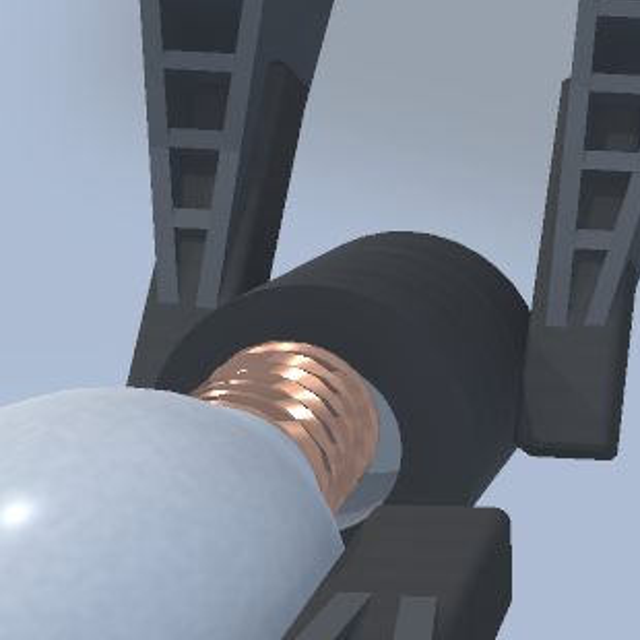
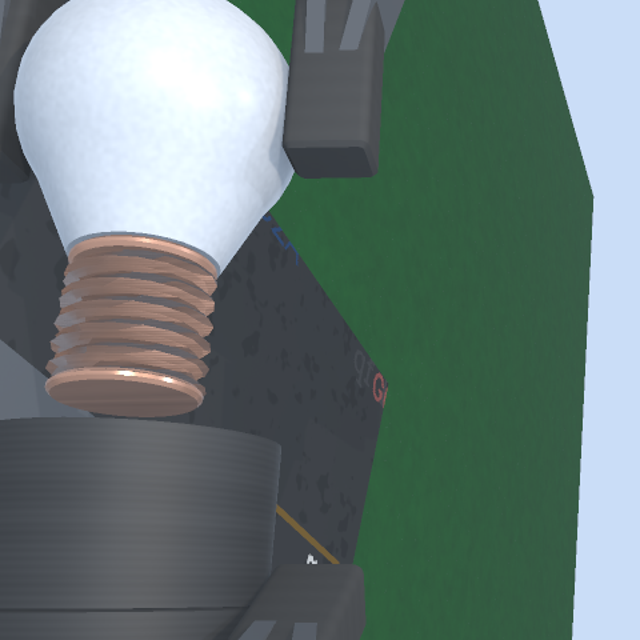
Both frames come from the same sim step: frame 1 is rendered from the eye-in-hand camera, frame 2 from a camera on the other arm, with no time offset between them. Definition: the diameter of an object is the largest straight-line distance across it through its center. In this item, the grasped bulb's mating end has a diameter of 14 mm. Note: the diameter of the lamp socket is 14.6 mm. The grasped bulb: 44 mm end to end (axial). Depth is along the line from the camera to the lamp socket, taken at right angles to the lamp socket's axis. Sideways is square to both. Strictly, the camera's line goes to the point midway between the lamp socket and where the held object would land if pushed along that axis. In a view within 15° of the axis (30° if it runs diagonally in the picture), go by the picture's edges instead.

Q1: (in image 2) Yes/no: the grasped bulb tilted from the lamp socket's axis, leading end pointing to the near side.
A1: Yes
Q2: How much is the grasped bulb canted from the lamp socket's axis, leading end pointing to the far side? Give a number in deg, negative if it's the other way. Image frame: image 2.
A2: -5
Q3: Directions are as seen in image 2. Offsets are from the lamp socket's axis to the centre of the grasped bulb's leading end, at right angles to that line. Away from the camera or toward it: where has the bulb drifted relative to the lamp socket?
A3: Toward it
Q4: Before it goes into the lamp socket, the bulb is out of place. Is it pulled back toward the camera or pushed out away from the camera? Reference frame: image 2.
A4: Pulled back
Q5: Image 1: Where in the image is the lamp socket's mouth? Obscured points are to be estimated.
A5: [311, 446]
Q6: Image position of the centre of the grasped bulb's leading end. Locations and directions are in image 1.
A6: [294, 421]
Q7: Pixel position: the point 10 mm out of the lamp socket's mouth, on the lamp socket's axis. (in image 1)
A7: [258, 491]
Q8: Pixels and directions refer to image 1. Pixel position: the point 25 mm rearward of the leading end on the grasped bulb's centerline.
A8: [141, 582]
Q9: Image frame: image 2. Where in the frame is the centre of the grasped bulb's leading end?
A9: [125, 399]
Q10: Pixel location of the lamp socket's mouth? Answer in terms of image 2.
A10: [136, 441]
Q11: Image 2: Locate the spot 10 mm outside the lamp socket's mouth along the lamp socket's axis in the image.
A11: [149, 341]
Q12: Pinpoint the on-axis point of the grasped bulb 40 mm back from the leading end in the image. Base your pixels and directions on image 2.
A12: [177, 45]
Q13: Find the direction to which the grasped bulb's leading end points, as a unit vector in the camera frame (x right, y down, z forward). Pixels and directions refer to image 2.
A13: [0.03, 0.93, -0.36]
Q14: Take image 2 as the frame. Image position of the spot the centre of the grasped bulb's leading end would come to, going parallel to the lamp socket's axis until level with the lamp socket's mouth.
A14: [120, 436]
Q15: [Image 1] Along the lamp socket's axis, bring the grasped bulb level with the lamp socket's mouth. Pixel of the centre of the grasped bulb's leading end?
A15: [311, 408]
